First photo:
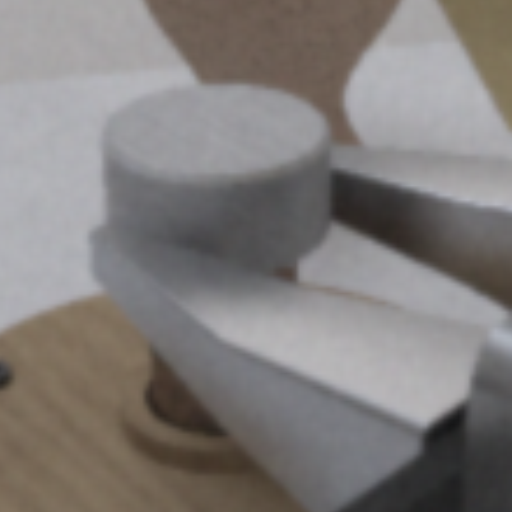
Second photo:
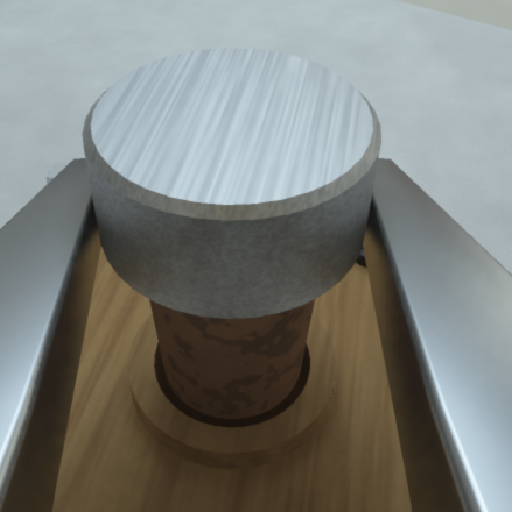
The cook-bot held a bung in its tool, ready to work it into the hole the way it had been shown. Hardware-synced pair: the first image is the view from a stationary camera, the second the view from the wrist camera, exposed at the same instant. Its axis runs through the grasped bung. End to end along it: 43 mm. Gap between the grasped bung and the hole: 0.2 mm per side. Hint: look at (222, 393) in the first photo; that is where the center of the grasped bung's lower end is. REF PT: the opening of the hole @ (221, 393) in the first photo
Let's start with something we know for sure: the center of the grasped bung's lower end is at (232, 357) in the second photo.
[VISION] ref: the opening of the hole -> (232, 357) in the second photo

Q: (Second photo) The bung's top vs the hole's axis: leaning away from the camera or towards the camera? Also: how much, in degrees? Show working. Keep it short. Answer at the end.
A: Bottom at (232, 357)
30 mm back along its center line: (232, 203)
If it were straight, that would be at (232, 203)
The difference has a component of 0.1 px towards the camera
At about 5.49 px/mm, that's 0.1 / 5.49 = 0.0 mm
Its top leans asin(0.0 / 30) = 0° that way
Answer: 0 degrees

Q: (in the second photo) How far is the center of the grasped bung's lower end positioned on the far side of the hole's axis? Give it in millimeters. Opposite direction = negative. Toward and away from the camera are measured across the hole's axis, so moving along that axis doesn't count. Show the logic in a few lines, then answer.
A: The second photo: bottom at (232, 357), hole at (232, 357)
The first photo: bottom at (222, 393), hole at (221, 393)
Let g be the gap along the axis, d the offset away from the second photo's camera, and s the offset to the right in the second photo
s ≈ 0.0 mm
In the second photo it looks -0.1 mm out along the axis: 0.59 g + 0.8 d = -0.1
In the first photo it looks 0.1 mm out along the axis: 0.85 g + 0.36 d + 0.38 s = 0.1
Solving: g = 0.2 mm, d = -0.3 mm
Answer: -0.3
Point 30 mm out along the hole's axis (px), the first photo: (217, 210)
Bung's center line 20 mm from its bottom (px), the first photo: (219, 273)
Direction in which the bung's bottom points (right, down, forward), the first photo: [-0.01, 0.84, 0.55]
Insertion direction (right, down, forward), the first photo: [-0.01, 0.84, 0.54]
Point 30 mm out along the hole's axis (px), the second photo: (232, 203)
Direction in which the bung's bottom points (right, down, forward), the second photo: [0.00, 0.76, 0.65]
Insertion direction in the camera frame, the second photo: [0.00, 0.76, 0.65]
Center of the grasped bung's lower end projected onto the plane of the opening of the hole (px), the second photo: (232, 358)
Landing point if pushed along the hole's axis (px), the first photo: (222, 394)

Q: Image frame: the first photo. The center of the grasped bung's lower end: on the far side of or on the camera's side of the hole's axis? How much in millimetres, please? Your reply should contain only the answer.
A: Camera's side, 0.1 mm
